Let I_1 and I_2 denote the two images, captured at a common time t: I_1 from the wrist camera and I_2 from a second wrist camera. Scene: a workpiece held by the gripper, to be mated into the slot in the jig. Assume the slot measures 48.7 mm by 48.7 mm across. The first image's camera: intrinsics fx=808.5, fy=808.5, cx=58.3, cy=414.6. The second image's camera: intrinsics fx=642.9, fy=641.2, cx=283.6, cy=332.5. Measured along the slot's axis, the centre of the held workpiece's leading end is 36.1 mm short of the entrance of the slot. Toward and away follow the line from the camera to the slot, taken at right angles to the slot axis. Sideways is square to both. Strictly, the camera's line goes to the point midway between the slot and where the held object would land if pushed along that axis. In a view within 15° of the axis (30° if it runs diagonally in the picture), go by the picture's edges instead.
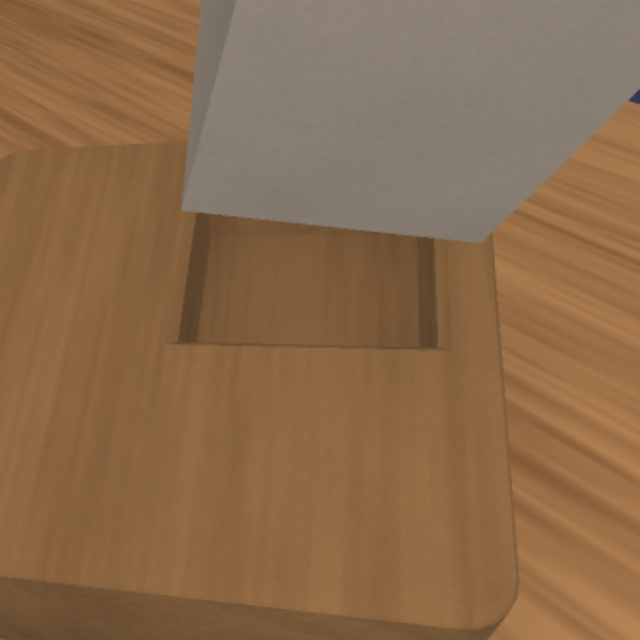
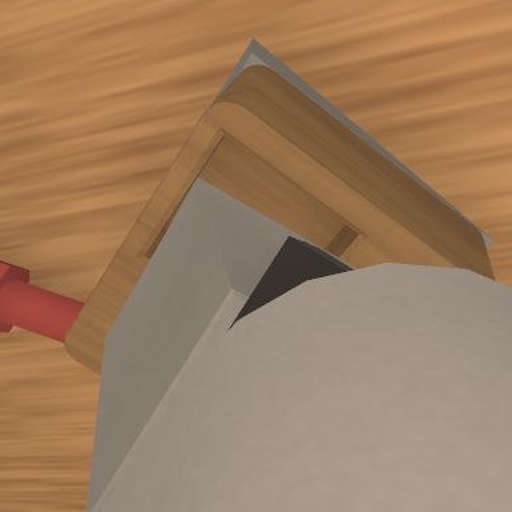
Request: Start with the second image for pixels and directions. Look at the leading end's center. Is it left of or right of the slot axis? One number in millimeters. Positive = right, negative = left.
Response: 2.0
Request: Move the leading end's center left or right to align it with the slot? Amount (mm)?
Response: Left, 2.0 mm
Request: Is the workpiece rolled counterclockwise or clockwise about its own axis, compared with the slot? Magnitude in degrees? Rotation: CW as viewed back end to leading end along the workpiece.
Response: Counterclockwise, 2°
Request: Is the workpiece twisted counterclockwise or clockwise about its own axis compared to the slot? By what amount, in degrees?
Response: Counterclockwise, 2°
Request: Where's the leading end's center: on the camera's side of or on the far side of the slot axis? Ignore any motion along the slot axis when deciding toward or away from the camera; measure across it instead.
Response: Camera's side
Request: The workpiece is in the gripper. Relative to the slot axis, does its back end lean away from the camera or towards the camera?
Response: Towards
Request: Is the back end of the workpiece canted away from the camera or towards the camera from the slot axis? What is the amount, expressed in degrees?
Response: Towards, 13°
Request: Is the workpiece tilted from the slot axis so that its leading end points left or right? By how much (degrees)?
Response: Left, 15°
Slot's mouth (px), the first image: (307, 241)
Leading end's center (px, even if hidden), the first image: (333, 102)
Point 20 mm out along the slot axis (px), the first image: (309, 169)
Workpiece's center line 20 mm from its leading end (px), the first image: (378, 12)
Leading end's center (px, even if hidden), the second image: (232, 302)
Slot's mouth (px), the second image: (246, 248)
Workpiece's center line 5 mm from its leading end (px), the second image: (235, 310)
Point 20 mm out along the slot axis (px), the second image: (233, 279)
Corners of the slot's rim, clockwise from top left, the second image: (222, 136), (359, 237), (267, 341), (142, 258)
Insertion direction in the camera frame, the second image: [0.14, -0.54, 0.83]
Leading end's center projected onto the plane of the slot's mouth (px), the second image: (256, 242)
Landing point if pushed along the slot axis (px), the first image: (325, 246)
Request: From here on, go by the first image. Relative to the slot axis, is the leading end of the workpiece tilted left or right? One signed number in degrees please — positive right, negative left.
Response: -15
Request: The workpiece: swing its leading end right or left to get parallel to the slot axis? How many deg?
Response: Right, 15°
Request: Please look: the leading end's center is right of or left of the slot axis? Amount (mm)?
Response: Right, 3.5 mm
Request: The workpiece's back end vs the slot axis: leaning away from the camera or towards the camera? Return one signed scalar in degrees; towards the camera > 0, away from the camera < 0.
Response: 12
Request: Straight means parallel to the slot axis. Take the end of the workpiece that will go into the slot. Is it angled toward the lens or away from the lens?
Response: Away from the lens
